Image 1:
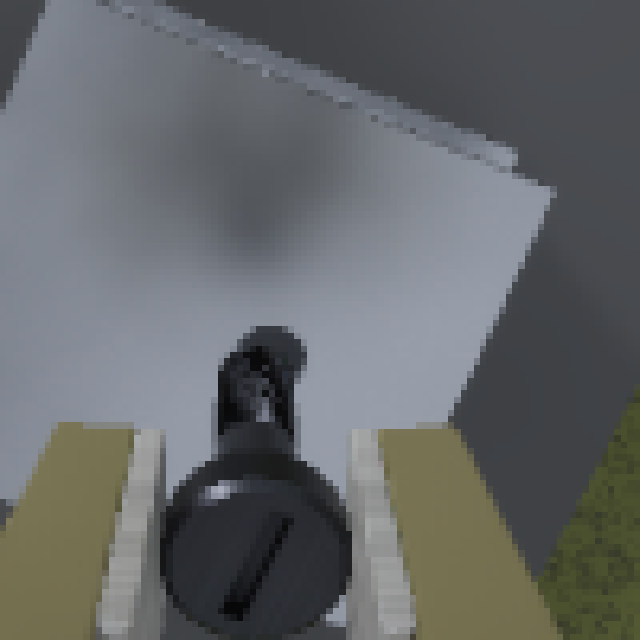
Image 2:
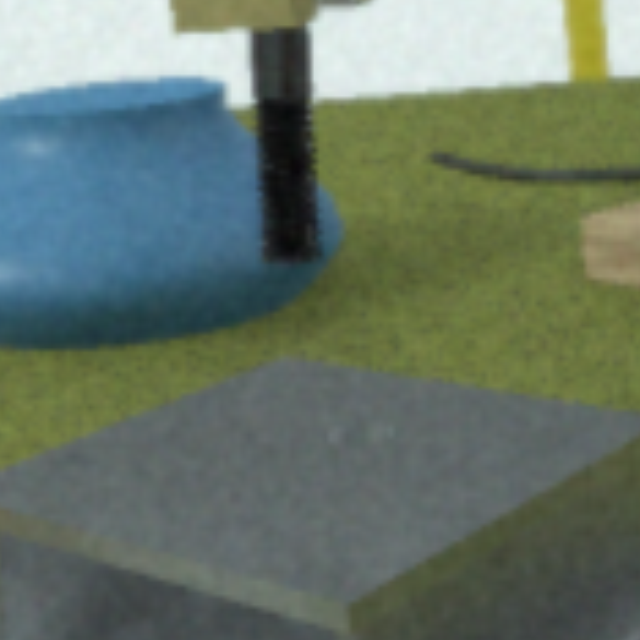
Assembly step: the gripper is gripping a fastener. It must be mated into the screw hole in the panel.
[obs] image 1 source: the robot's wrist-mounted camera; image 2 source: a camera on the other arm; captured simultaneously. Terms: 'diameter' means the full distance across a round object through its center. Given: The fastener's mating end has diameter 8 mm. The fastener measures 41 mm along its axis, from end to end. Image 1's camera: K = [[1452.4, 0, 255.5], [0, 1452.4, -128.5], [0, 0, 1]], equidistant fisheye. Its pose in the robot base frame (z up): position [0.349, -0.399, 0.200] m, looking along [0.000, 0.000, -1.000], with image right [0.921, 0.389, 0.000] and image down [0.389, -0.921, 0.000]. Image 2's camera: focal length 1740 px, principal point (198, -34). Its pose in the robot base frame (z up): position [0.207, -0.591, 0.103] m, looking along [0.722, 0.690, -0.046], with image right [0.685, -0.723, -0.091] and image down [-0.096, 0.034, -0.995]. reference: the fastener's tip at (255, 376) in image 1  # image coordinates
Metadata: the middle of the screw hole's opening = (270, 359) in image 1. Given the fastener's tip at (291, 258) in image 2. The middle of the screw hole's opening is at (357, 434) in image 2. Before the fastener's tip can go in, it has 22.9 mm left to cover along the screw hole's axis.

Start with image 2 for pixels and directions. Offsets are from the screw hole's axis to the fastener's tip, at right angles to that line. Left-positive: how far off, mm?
6.4 mm
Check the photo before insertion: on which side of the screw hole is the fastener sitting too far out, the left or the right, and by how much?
The left, 6.4 mm
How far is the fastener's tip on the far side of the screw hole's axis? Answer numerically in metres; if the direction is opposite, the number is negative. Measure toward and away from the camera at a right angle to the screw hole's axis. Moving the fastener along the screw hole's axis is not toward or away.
0.0002
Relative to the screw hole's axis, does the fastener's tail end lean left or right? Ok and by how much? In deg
Right, 2 degrees
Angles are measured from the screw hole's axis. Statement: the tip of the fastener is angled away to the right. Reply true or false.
false
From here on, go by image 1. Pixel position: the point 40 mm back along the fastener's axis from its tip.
(256, 563)
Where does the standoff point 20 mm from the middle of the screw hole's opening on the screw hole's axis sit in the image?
(271, 420)
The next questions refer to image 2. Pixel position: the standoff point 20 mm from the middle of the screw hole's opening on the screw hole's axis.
(343, 277)
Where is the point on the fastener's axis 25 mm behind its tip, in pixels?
(280, 60)
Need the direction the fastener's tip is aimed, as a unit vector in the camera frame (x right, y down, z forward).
[0.06, 1.00, 0.06]
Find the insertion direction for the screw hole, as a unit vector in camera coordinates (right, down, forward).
[0.09, 0.99, 0.05]
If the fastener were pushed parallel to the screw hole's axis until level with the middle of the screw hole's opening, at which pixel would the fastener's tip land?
(307, 437)
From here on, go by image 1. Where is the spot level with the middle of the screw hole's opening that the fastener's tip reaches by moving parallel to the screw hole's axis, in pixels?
(255, 311)
